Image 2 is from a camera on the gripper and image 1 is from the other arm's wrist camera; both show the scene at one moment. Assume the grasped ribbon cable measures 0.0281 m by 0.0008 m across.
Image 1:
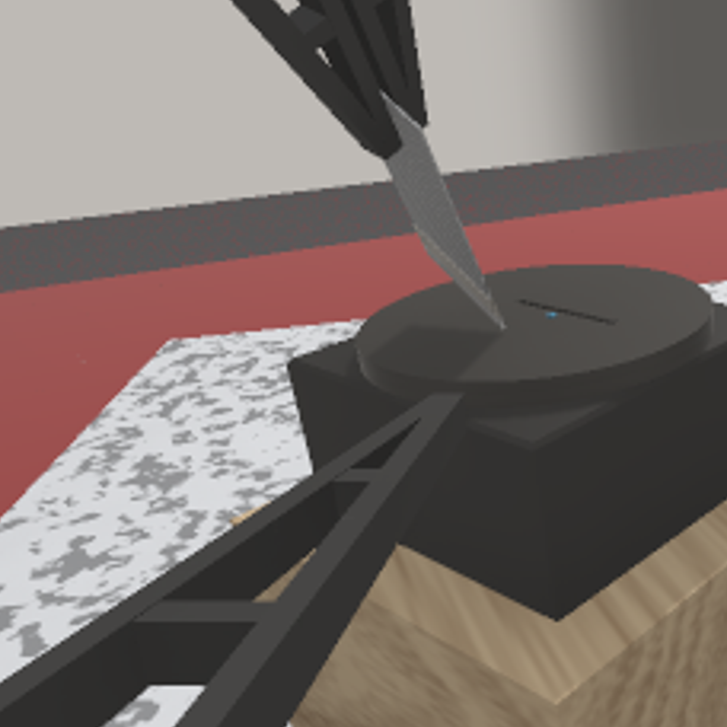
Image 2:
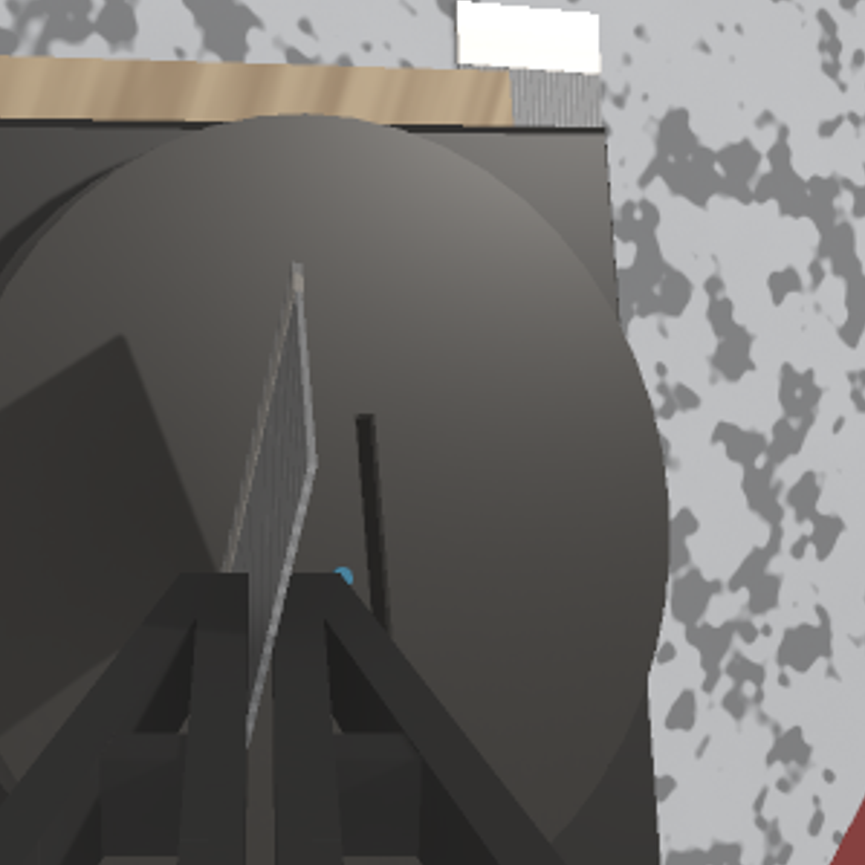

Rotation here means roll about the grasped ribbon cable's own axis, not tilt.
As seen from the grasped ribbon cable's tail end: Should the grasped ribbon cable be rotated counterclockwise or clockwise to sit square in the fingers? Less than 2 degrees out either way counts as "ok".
Counterclockwise

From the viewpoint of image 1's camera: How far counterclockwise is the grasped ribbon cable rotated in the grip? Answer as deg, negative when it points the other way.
-12

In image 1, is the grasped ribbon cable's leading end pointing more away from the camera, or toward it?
Away
